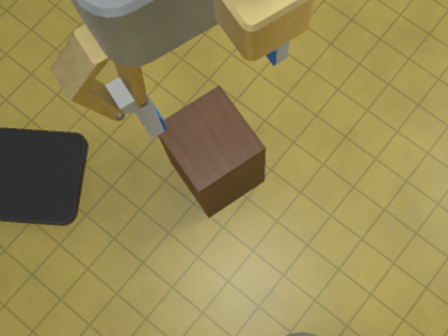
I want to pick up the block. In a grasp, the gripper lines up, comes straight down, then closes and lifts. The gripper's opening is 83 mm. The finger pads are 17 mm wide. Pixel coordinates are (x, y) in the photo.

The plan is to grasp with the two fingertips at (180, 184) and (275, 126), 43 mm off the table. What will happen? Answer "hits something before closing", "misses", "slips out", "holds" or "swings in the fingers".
holds
